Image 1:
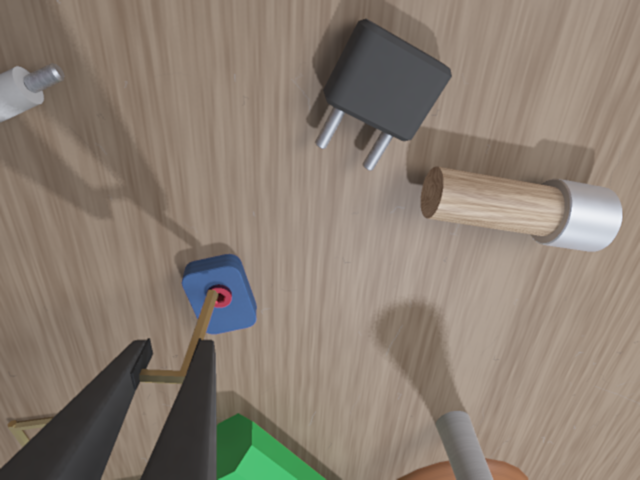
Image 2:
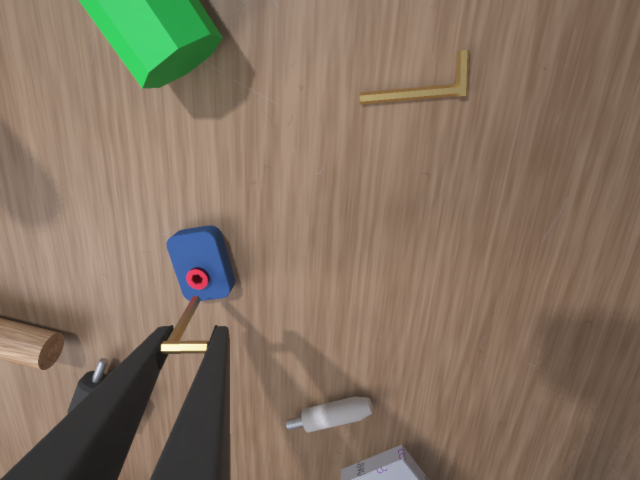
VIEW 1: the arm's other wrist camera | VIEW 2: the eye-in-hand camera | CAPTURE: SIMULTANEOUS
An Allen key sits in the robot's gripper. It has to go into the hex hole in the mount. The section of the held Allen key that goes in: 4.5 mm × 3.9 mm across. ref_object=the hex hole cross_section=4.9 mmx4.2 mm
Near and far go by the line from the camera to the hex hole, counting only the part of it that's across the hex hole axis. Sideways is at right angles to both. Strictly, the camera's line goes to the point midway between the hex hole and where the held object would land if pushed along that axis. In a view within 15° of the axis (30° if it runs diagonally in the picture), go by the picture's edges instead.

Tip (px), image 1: (212, 293)
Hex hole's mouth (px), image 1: (218, 298)
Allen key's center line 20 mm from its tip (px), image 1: (199, 332)
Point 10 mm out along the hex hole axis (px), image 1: (216, 315)
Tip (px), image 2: (196, 299)
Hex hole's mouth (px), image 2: (197, 279)
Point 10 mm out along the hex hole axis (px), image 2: (188, 289)
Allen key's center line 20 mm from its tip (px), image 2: (183, 321)
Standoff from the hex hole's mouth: 5.6 mm
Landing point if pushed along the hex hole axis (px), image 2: (200, 293)
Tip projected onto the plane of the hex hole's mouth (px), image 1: (213, 284)
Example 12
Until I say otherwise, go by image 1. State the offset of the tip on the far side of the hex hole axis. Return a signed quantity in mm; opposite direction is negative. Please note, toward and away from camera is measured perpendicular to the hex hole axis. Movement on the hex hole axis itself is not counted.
-6.7
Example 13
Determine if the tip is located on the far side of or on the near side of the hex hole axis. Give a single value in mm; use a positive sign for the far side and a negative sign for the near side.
-6.7
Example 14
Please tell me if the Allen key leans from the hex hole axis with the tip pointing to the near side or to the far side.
Near side
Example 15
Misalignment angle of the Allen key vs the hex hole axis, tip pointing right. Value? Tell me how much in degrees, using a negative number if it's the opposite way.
+7
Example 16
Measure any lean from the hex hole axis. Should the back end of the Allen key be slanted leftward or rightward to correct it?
It should be slanted rightward.
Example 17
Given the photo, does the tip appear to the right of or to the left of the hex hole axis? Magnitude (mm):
2.6 mm left
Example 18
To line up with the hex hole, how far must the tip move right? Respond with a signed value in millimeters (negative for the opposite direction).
+2.6
